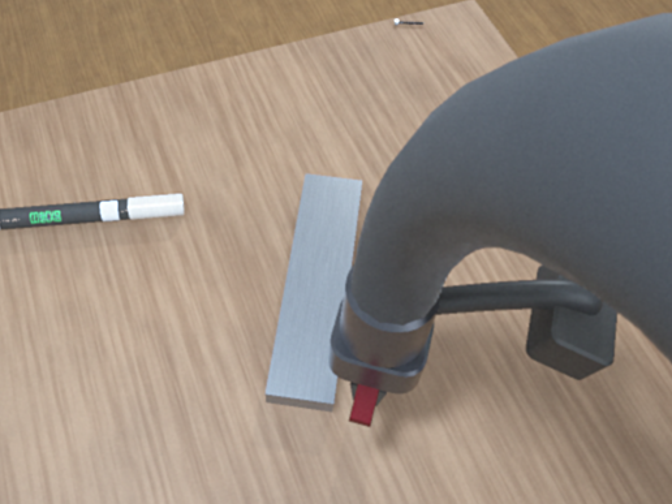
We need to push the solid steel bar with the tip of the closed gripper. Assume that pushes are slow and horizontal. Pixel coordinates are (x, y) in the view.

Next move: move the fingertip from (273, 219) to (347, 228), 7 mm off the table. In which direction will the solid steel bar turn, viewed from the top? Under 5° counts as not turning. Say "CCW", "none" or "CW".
CW
